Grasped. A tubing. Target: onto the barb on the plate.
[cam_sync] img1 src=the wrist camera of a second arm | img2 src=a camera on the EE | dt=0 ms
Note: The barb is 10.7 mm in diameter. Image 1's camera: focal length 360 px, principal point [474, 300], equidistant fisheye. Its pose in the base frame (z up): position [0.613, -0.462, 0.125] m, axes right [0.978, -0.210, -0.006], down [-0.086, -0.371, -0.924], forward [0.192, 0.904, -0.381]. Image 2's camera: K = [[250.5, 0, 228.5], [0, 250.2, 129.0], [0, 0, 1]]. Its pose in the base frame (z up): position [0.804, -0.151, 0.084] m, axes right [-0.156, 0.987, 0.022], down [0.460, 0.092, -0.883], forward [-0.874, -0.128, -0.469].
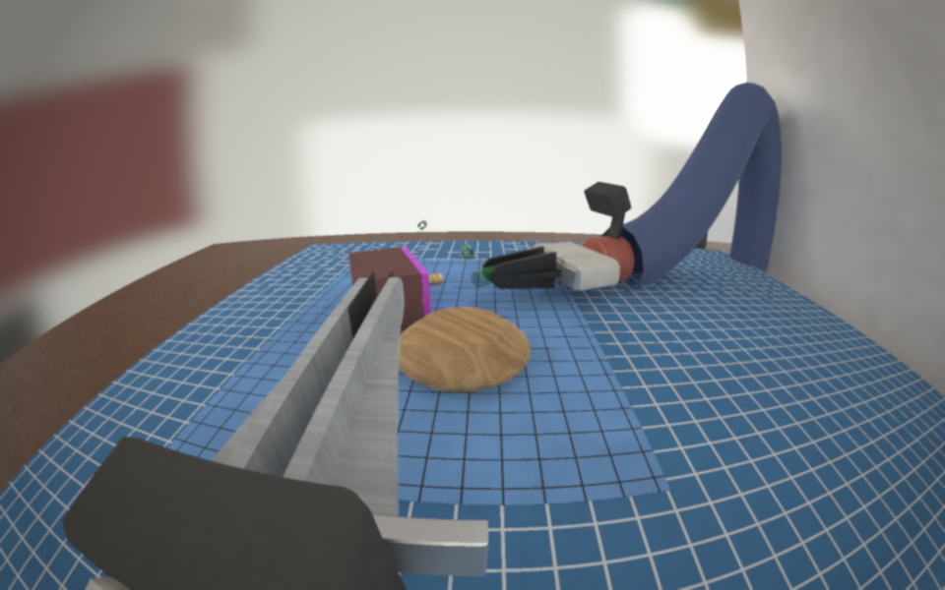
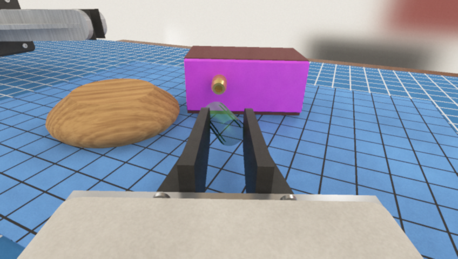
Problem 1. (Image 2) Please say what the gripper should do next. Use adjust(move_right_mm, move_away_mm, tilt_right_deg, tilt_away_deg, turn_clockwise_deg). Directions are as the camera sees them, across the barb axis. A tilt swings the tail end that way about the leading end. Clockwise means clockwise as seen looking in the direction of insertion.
adjust(0.5, -4.5, -21, 4, 0)
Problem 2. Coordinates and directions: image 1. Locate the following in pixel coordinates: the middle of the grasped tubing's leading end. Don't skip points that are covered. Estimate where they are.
[476, 279]
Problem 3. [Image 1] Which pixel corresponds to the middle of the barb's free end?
[441, 279]
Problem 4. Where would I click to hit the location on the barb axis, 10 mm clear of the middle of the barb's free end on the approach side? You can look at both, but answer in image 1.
[453, 277]
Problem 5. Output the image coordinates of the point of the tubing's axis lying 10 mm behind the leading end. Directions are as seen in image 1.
[484, 277]
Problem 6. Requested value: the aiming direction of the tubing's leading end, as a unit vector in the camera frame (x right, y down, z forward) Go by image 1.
[-0.74, 0.28, -0.61]
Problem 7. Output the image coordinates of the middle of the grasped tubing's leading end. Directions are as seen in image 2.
[215, 113]
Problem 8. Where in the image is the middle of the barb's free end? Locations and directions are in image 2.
[218, 88]
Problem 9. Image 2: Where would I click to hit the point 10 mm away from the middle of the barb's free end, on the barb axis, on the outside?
[218, 93]
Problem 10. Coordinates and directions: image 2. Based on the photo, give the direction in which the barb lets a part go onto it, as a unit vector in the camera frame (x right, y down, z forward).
[0.00, -0.47, 0.88]
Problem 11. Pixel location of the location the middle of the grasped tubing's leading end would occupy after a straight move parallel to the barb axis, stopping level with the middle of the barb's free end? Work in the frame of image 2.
[217, 94]
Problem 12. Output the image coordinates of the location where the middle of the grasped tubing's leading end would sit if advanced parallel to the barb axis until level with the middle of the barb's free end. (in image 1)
[442, 284]
